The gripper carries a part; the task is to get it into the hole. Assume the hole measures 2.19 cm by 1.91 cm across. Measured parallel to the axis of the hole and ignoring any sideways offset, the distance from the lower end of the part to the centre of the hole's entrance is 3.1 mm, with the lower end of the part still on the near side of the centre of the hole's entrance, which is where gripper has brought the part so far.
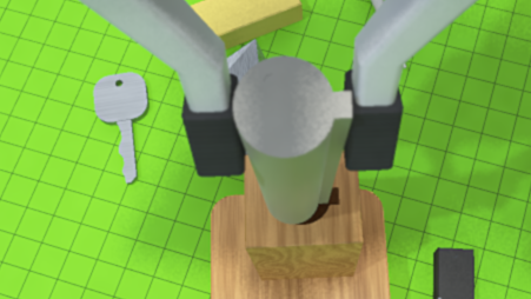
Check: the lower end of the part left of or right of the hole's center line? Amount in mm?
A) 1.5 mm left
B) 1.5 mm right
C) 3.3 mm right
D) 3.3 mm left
D
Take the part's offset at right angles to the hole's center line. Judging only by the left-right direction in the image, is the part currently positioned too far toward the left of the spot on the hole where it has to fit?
Yes
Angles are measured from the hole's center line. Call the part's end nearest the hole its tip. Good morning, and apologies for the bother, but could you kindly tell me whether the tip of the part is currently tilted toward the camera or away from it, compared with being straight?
Away
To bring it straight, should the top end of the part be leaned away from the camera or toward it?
Lean it 11.5 degrees away from the camera.
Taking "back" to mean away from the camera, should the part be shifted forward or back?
back
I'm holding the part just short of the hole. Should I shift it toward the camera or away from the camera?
I should shift it away from the camera.
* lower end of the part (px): (292, 197)
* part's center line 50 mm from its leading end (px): (288, 152)
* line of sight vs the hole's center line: 23.0°
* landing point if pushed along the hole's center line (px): (292, 201)
